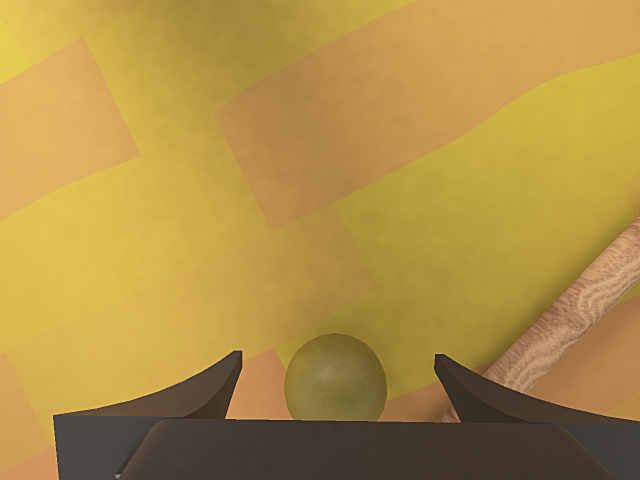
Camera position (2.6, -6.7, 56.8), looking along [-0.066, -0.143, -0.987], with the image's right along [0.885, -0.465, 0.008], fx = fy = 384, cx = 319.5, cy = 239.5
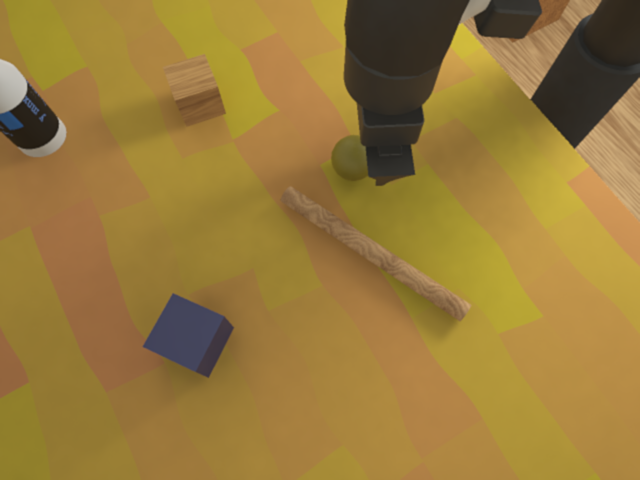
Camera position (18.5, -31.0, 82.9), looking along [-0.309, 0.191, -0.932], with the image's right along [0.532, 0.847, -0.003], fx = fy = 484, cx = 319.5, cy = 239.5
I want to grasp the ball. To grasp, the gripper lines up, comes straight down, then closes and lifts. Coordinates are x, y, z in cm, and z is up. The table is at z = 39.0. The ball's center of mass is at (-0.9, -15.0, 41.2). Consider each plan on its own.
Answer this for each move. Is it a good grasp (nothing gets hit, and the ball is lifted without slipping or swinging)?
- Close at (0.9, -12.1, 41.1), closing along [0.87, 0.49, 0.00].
No.
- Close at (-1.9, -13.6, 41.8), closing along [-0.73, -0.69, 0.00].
No.
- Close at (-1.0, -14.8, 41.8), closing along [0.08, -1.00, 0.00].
Yes.
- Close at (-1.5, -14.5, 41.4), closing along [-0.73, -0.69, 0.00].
Yes.
